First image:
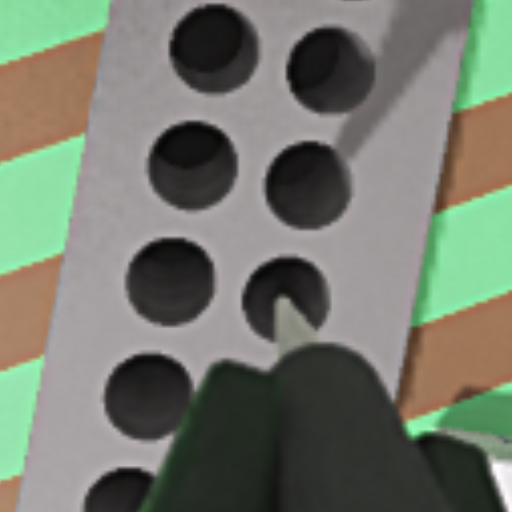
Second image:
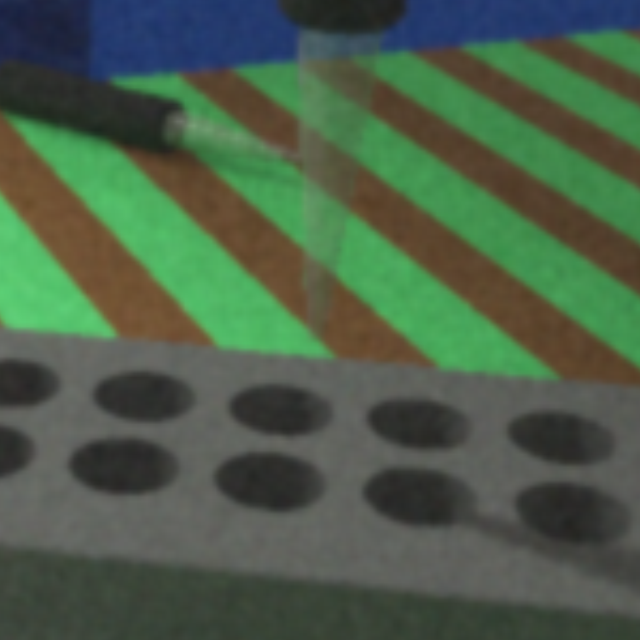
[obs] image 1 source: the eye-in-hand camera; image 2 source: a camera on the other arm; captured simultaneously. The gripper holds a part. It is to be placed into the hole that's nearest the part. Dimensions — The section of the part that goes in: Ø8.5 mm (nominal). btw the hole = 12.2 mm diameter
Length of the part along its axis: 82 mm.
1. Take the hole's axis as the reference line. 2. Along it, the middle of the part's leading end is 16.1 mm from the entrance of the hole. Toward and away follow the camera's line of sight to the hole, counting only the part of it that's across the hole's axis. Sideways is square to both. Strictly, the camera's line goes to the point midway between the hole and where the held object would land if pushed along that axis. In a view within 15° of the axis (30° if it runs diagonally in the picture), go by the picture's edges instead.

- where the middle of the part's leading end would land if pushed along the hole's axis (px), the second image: [305, 470]
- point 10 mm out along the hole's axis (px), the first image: [294, 321]

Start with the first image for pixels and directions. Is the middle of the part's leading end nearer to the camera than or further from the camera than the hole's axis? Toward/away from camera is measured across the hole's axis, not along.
nearer
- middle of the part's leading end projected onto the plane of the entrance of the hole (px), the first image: [270, 271]
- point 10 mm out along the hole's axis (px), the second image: [276, 398]
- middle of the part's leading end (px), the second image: [315, 337]
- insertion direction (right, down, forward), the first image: [-0.12, -0.06, 0.99]
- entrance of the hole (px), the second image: [270, 480]
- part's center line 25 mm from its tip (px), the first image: [306, 370]
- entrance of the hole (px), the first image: [286, 300]
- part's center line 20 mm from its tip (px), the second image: [329, 160]
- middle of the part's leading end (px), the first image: [282, 303]
